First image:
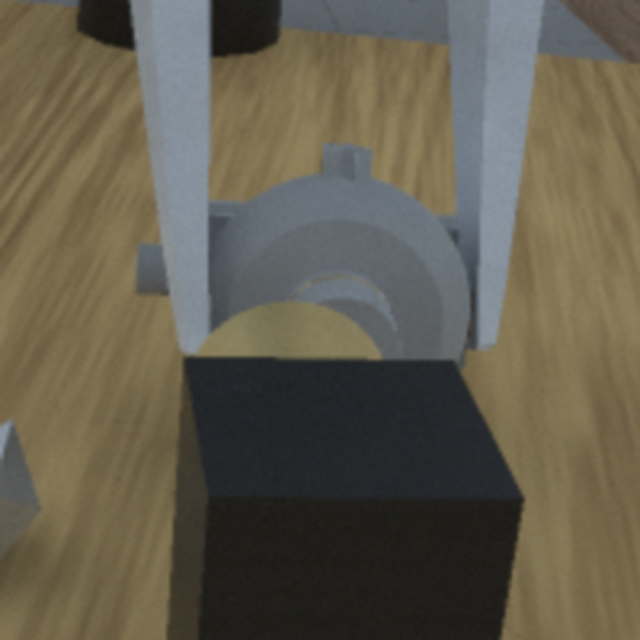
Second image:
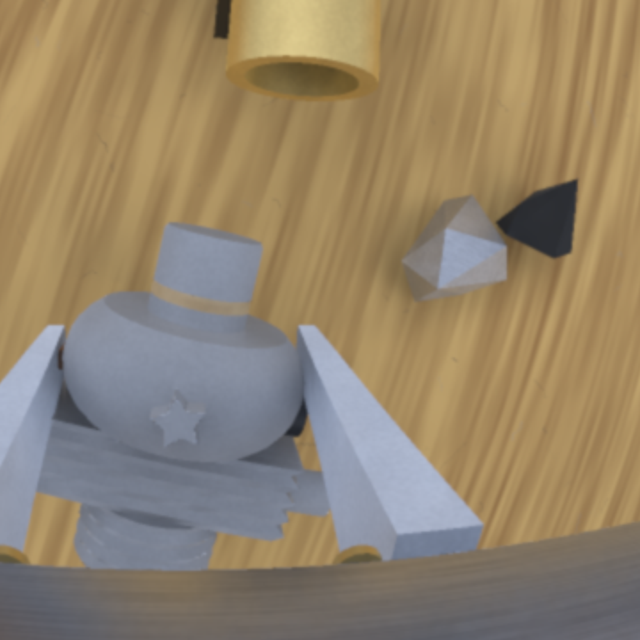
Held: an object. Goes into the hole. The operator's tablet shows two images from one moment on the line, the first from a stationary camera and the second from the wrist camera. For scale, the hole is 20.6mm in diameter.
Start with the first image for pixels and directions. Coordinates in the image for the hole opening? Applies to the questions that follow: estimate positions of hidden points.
(285, 395)
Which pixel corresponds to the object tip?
(341, 353)
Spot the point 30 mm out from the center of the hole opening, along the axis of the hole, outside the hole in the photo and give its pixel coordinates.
(259, 304)
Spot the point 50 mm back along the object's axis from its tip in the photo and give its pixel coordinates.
(326, 275)
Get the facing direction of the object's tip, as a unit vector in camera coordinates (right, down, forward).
[0.03, 0.30, -0.95]
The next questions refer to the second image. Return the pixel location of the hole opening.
(302, 80)
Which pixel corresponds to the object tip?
(215, 233)
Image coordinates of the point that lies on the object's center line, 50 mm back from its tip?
(158, 481)
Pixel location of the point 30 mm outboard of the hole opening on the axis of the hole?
(289, 249)
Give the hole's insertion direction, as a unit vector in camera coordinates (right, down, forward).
[0.10, -0.99, 0.07]
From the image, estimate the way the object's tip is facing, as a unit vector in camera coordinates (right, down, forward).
[0.21, -0.97, -0.09]
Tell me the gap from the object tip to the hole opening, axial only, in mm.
28.0 mm
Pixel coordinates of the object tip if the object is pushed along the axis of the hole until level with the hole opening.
(228, 83)
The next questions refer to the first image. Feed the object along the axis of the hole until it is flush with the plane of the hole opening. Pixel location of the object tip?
(374, 441)
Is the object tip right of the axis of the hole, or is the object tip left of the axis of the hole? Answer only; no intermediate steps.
Right
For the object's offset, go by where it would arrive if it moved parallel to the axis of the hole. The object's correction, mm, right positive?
-9.4 mm
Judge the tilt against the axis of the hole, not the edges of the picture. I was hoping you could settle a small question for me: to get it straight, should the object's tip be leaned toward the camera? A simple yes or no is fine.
No
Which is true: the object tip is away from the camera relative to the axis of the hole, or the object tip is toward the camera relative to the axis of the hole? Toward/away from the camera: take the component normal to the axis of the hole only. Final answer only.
Away
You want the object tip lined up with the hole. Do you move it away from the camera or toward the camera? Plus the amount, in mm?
Toward, 11.1 mm
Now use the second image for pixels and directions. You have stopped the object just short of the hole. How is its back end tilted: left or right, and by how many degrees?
Left, 8°
